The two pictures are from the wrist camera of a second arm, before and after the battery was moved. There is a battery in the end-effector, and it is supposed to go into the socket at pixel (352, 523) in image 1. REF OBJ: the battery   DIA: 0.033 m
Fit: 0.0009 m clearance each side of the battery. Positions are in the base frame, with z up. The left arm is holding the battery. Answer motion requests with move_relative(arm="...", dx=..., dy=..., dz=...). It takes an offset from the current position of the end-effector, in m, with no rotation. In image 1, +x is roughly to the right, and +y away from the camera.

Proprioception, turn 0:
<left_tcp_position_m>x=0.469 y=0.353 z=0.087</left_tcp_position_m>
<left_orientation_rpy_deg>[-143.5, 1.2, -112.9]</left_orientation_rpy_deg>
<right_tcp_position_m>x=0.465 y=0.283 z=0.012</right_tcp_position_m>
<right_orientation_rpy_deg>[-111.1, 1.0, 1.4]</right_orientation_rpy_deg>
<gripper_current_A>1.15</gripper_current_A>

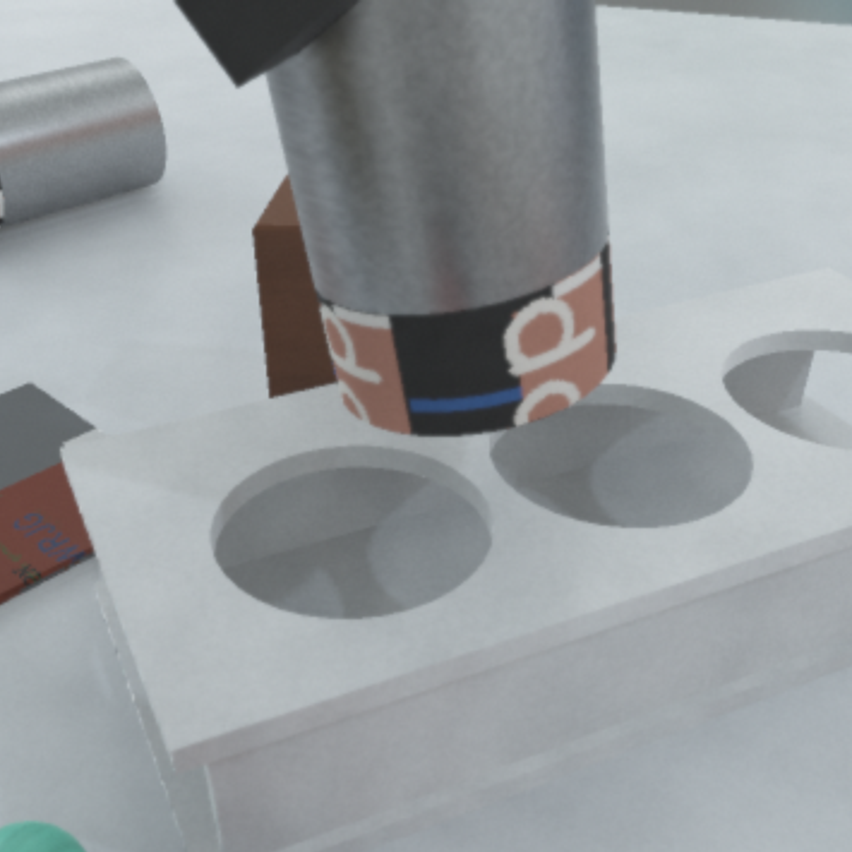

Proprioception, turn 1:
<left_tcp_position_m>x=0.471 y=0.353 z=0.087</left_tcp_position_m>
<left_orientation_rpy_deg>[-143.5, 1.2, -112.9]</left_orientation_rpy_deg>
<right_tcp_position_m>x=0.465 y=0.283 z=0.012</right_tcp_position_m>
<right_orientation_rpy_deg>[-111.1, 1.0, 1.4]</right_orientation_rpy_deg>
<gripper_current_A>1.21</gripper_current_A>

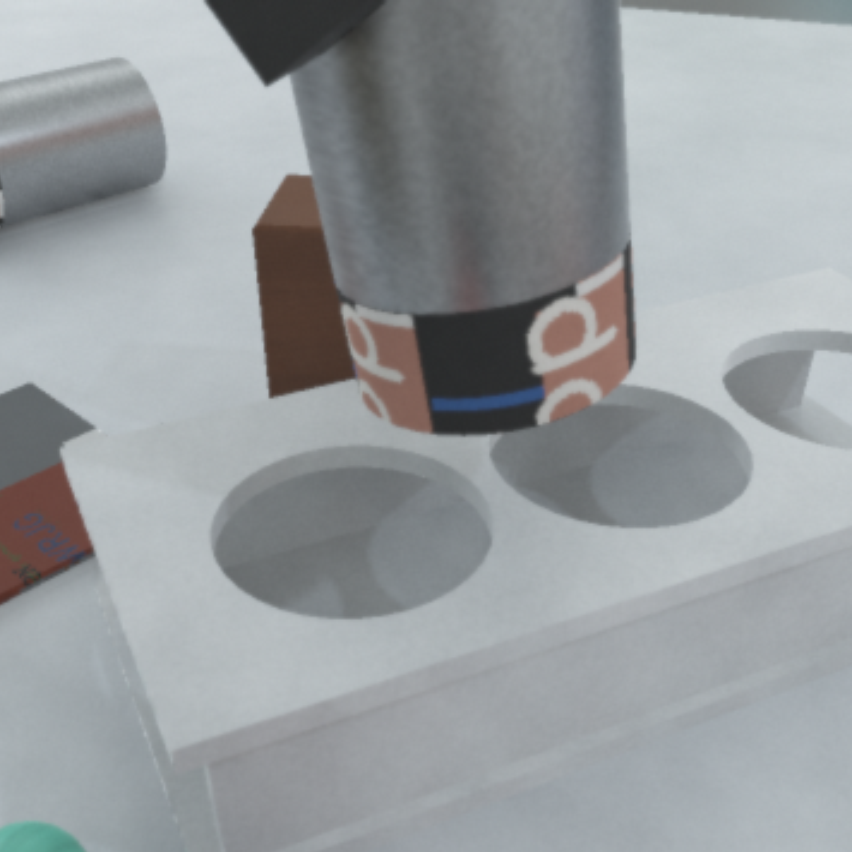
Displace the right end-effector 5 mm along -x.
move_relative(arm="right", dx=-0.005, dy=0.000, dz=0.000)
